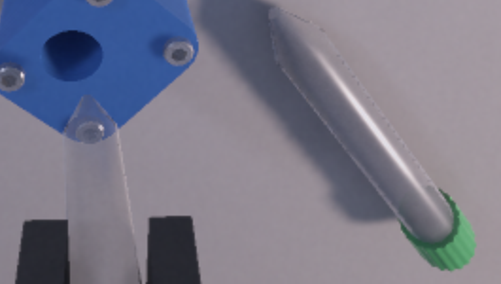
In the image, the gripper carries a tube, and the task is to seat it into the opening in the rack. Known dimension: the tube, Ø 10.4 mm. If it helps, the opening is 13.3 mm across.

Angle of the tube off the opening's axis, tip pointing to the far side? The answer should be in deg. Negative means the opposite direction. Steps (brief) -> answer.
If it were straight, the tube would be seen about 44° from end-on
It's seen about 40° from end-on
Its rear end leans 44 - 40 = 4° to the near side, so its tip points to the far side
Final answer: 4

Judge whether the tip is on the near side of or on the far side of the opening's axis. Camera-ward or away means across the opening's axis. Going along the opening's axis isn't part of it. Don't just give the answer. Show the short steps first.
Tip at [87, 100], opening at [71, 56]
Gap along the axis ≈ 7.3 mm
Pushed straight in, it lands at [87, 73]
Its miss has a component of 17.7 px to the far side
Scale that way ≈ 3.8 px/mm
Offset = 17.7 / 3.8 = 4.7 mm
Final answer: far side

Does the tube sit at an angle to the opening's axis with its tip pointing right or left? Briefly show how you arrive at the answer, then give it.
Tip at [87, 100]
30 mm back along its center line: [100, 239]
If it were straight, that would be at [88, 251]
The difference has a component of 11.7 px right
At about 6.55 px/mm, that's 11.7 / 6.55 = 1.8 mm
Its rear end leans asin(1.8 / 30) = 3° that way, so its tip points left
Final answer: left

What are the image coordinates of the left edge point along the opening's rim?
[40, 57]

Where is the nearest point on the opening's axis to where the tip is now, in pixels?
[70, 82]
